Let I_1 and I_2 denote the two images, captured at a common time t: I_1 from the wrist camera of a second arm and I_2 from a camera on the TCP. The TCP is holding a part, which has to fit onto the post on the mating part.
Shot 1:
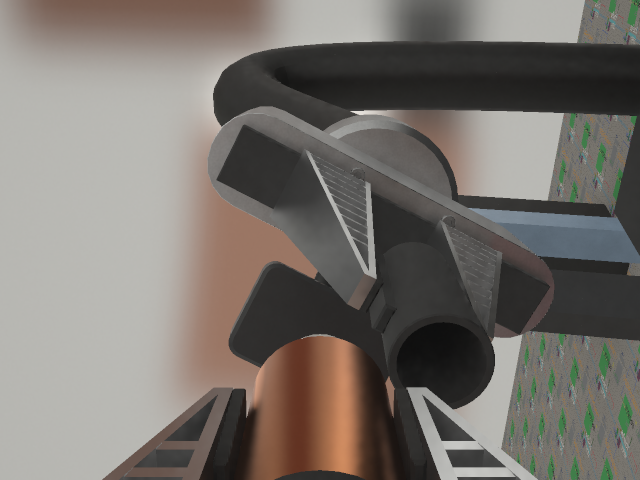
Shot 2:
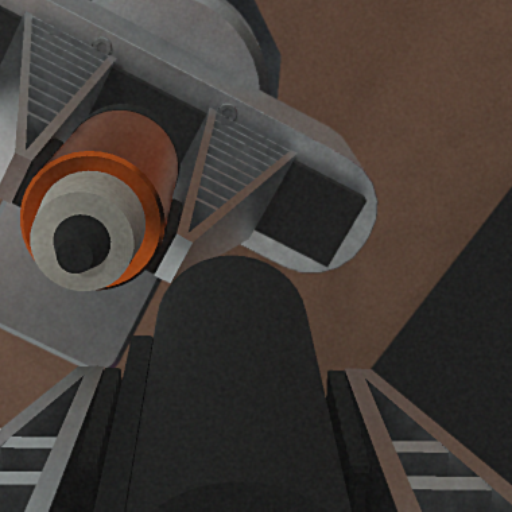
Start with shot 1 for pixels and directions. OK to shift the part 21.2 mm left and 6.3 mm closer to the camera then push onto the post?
Yes. It's already straight, so go ahead.

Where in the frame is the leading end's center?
[441, 364]

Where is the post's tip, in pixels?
[319, 358]

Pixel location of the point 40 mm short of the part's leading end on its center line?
[415, 289]

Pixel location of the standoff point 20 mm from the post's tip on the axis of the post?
[319, 318]

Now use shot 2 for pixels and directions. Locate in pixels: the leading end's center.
[231, 325]

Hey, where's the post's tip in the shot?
[74, 256]

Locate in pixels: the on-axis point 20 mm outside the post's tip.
[43, 317]

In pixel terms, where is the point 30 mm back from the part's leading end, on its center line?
[235, 458]

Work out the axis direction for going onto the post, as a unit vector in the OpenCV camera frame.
[0.02, -0.25, 0.97]

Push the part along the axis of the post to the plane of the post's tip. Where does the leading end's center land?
[231, 322]

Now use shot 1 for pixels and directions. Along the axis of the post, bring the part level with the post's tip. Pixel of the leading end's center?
[442, 366]

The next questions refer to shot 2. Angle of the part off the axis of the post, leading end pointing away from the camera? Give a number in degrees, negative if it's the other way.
-2

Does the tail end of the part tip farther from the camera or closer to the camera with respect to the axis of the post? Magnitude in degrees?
Farther, 2 degrees
